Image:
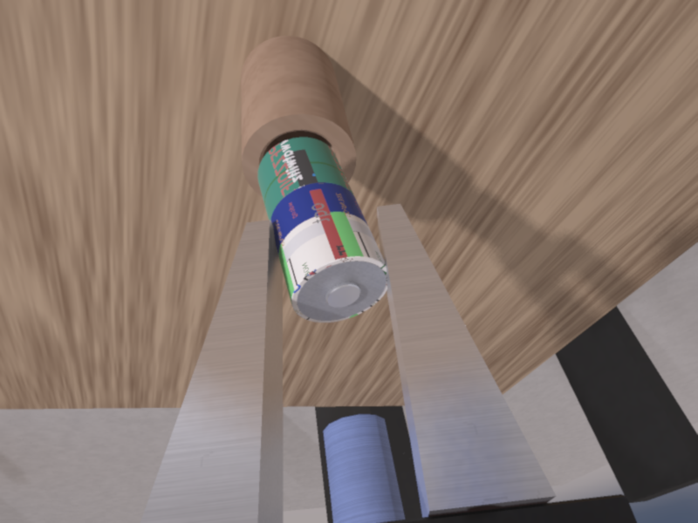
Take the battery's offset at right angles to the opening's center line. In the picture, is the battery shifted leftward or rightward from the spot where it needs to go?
It's shifted leftward.
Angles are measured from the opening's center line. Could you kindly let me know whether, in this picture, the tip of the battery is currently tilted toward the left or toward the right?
The tip is tilted toward the left.
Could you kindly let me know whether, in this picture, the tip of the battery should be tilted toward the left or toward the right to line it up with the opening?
The tip should be tilted toward the right.
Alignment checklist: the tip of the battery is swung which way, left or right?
left
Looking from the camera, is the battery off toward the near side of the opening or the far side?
Near side
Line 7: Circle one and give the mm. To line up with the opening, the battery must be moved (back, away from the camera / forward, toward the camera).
Back, away from the camera, 9.7 mm
